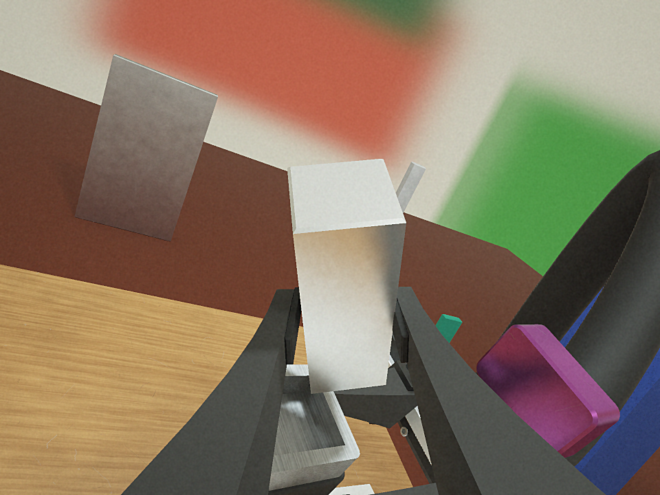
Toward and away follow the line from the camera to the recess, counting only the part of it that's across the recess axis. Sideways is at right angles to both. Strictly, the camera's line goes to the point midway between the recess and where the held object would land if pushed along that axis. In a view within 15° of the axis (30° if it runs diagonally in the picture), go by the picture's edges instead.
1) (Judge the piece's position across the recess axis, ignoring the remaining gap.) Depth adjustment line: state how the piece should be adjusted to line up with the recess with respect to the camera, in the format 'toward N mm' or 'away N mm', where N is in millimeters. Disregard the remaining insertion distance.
toward 14.0 mm
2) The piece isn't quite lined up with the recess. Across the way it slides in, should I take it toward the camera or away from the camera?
toward
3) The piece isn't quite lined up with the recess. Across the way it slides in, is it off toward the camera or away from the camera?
away
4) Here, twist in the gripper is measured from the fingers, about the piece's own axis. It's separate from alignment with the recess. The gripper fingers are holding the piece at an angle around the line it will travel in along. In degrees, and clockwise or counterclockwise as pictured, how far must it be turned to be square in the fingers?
6 degrees, clockwise
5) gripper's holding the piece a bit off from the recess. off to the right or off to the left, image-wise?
to the right
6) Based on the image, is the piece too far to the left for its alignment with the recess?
No
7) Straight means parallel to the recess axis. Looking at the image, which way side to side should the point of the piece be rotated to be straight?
Left
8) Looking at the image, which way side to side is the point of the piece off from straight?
Right
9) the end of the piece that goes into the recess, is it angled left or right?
right
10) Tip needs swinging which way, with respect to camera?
Toward the camera.
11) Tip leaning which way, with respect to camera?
Away from the camera.
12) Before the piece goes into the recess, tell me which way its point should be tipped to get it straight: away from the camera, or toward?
Toward
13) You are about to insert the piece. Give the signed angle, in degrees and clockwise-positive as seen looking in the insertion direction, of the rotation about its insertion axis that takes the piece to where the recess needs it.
-15°
